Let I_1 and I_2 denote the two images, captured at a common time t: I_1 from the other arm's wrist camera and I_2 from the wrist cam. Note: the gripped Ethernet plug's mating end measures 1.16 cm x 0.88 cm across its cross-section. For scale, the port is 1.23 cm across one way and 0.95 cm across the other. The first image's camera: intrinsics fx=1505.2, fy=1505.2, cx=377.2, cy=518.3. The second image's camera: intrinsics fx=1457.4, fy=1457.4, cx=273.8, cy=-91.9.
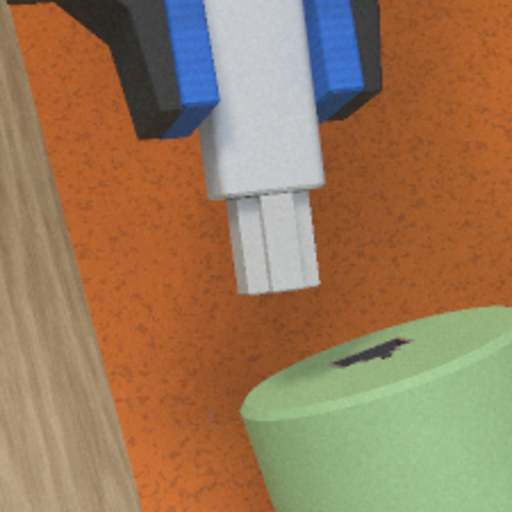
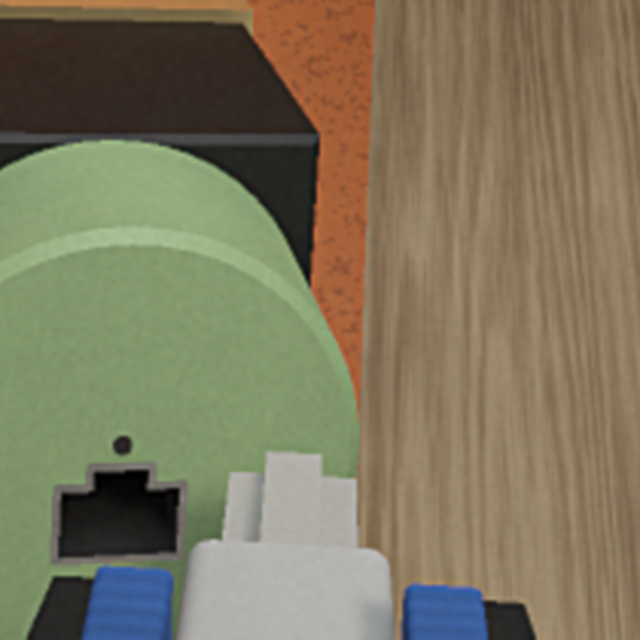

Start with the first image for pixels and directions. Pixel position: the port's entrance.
(370, 352)
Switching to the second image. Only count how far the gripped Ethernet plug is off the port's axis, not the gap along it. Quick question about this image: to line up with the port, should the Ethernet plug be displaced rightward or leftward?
It should be displaced leftward.
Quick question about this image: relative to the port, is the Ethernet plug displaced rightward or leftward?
It's displaced rightward.
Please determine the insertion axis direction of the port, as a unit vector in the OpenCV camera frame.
[-0.17, -0.15, 0.97]
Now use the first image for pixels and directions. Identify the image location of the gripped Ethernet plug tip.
(278, 290)
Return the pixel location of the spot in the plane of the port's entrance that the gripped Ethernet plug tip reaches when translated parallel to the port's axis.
(312, 389)
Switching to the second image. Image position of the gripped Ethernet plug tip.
(291, 506)
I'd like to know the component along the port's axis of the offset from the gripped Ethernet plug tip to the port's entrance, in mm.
16.7 mm
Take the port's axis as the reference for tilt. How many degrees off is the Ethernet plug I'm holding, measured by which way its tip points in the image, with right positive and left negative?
12°
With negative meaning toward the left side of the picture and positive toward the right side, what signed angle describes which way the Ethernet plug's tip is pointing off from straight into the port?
+12°
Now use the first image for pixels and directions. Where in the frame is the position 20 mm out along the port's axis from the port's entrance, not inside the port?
(333, 240)
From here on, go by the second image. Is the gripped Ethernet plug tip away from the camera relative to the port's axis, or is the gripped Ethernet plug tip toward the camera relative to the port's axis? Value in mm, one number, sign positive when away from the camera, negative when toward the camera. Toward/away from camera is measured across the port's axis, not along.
-6.9
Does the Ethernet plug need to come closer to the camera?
No.
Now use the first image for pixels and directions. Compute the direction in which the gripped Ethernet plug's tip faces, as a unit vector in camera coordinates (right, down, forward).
[0.12, 0.97, 0.20]
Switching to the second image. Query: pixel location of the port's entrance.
(119, 522)
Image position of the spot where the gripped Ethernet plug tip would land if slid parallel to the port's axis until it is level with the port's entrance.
(261, 419)
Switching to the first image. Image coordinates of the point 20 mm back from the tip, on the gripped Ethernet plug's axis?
(262, 161)
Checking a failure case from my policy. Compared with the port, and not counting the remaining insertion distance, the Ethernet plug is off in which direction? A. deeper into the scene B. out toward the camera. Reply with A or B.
B
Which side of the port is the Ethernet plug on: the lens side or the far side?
the lens side
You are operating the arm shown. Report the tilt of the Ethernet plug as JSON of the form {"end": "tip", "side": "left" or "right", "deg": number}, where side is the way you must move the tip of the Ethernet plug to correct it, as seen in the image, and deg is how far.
{"end": "tip", "side": "right", "deg": 11}
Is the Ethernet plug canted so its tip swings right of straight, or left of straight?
Left
